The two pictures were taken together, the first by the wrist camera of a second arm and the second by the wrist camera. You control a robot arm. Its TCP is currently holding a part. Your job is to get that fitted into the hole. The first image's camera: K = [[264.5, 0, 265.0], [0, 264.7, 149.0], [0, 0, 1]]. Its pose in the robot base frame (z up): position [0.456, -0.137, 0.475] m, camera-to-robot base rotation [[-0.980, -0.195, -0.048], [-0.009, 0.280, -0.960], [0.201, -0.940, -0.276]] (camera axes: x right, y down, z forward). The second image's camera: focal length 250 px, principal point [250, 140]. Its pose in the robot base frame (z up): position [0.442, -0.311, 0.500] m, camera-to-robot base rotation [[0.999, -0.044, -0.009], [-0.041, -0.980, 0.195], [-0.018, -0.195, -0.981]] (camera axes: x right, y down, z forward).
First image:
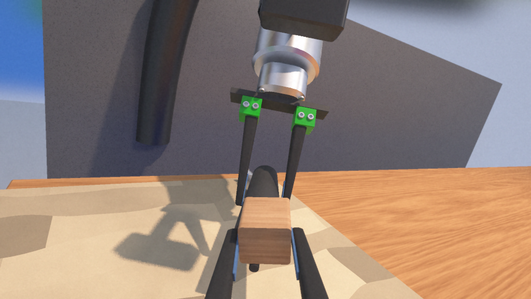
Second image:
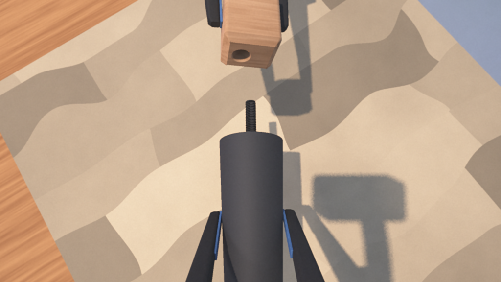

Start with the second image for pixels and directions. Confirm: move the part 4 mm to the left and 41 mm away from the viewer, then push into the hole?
No. That move goes the wrong way. Shift the part 4 mm to the left and 41 mm toward the viewer. Then slide it straight in.
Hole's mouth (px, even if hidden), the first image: [273, 211]
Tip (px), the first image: [253, 268]
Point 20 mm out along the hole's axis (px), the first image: [274, 191]
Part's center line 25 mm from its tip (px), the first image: [257, 238]
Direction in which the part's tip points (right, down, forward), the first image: [-0.06, 0.38, -0.92]
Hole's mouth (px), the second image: [241, 56]
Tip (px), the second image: [250, 102]
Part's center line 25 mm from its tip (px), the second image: [251, 145]
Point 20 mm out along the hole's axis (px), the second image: [241, 101]
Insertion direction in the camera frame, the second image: [-0.02, -0.95, 0.30]
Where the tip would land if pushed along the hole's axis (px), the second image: [250, 101]
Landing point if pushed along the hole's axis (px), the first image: [253, 269]
